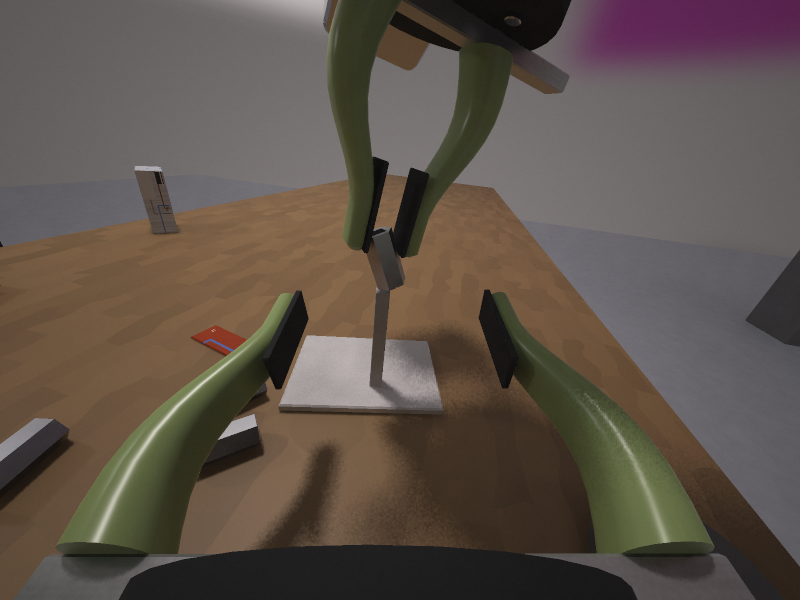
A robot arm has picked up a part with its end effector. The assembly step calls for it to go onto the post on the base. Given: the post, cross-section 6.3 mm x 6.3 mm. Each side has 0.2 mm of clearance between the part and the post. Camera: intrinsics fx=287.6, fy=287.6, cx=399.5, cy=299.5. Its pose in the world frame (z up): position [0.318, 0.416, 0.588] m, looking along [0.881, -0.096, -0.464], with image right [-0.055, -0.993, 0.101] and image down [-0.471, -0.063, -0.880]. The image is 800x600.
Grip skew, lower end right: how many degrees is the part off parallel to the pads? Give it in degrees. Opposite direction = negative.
29
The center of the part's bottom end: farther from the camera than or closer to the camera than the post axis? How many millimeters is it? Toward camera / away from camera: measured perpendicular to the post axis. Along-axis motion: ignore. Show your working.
Lower end at (392, 283), post at (383, 290)
Gap along the axis ≈ 3.8 mm
Pushed straight on, it lands at (391, 291)
Its miss has a component of 0.2 px farther from the camera
Scale that way ≈ 0.97 px/mm
Offset = 0.2 / 0.97 = 0.2 mm
Answer: Farther, 0.2 mm
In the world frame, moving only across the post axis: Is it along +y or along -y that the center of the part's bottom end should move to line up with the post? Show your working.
Move right ≈ -3.8 mm, along [-0.06, -1.00, 0.00]
Move farther from the camera ≈ -0.2 mm, along [1.00, -0.06, 0.00]
y: -3.8 × -1.0 + -0.2 × -0.06 = 3.8 mm
Answer: +y
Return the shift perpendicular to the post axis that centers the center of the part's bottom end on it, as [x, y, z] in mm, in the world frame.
[0.0, 3.8, 0.0]
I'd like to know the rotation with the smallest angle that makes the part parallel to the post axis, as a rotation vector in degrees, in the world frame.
[20, 0, 0]
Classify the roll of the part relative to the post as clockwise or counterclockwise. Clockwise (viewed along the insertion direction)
Counterclockwise
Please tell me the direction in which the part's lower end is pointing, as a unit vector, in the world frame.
[0.01, -0.35, -0.94]
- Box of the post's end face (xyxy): [375, 287, 390, 294]
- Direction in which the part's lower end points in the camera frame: [0.25, 0.84, 0.48]
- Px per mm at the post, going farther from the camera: 1.0
